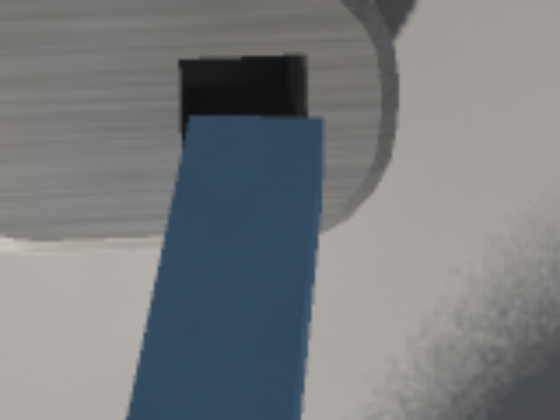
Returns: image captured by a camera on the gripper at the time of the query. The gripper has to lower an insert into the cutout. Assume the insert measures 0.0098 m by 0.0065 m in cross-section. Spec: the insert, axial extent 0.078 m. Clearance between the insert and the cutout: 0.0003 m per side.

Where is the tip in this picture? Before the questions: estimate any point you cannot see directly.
[256, 157]
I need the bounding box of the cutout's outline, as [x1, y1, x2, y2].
[179, 54, 308, 148]
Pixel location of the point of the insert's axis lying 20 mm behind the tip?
[235, 300]
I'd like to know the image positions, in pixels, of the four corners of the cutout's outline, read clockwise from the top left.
[179, 59], [308, 54], [308, 143], [181, 148]
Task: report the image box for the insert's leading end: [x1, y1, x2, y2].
[189, 115, 323, 197]
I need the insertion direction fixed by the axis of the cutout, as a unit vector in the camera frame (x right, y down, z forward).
[-0.01, -0.48, 0.88]
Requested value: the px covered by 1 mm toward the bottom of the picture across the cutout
12.6
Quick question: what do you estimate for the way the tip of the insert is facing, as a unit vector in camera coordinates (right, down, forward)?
[0.12, -0.68, 0.73]
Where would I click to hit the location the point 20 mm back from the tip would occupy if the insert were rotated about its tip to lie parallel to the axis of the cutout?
[276, 232]
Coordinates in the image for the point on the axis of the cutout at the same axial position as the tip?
[256, 145]
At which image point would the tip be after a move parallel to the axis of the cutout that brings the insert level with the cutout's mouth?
[245, 112]
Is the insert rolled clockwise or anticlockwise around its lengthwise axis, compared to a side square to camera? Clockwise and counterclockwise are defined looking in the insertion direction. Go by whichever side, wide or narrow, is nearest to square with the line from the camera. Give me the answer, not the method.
Anticlockwise
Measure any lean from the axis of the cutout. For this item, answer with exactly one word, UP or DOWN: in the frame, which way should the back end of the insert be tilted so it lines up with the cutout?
UP
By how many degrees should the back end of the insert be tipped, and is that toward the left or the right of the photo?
7°, toward the right.
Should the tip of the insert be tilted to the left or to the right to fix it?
The tip should be tilted to the left.
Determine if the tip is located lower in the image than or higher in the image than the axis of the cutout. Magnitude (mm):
0.8 mm lower
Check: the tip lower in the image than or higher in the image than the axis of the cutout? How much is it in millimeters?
0.8 mm lower
